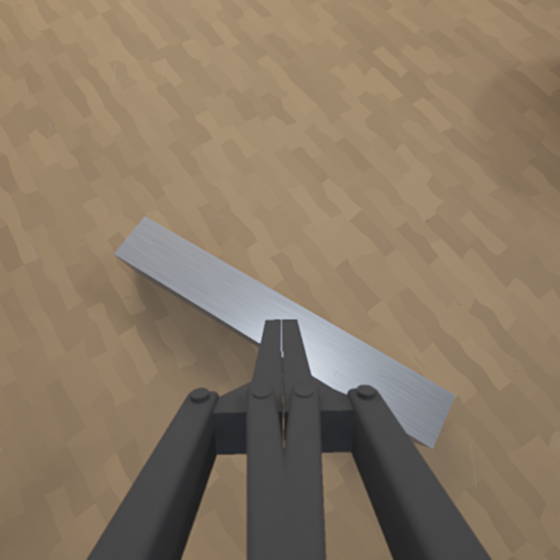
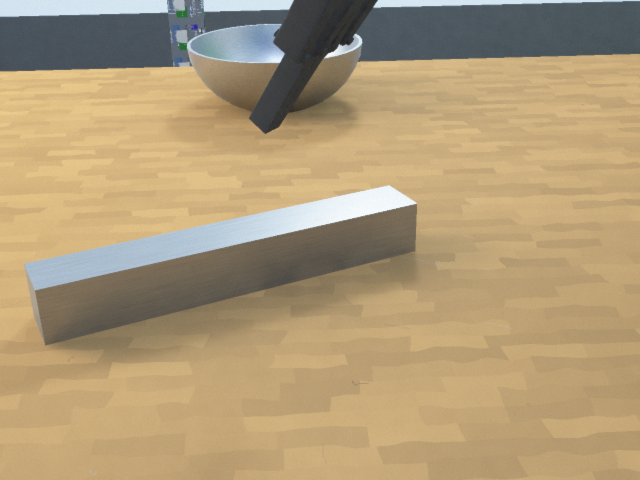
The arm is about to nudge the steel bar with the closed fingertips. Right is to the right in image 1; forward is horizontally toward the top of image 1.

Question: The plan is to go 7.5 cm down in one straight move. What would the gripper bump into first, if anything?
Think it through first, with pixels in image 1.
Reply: Path of the gripper's tip: [281, 332] to [282, 355]
Height above the table: 9.5 cm to 2.0 cm
After 6.0 cm, a finger hits the steel bar at [292, 361].
Answer: The steel bar
